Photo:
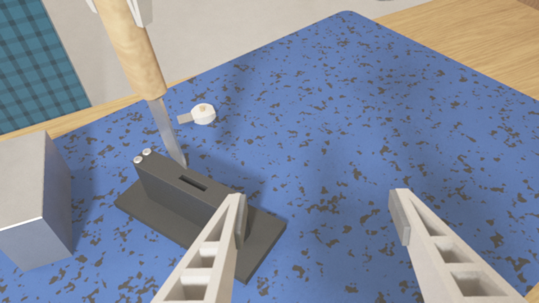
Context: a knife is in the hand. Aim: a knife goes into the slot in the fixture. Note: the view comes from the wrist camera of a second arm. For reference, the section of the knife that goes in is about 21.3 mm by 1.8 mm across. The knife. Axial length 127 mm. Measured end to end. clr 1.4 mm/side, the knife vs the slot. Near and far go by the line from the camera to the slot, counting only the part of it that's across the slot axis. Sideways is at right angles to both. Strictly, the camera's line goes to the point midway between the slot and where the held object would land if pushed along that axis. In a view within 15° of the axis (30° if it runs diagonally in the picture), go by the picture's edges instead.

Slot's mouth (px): (193, 182)
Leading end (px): (178, 162)
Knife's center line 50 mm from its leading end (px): (154, 102)
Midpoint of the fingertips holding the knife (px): (122, 16)
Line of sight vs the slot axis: 42 degrees
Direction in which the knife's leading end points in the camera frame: [0.13, 0.72, 0.68]
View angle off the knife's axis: 49 degrees
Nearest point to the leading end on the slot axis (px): (186, 162)
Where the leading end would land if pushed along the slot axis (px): (185, 182)

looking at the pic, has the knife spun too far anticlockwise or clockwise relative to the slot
clockwise

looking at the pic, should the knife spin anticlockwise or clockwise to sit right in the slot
anticlockwise

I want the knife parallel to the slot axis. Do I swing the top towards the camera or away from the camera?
Towards

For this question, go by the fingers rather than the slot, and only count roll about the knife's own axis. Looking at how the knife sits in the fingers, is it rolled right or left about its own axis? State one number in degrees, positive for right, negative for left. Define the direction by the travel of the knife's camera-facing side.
-15
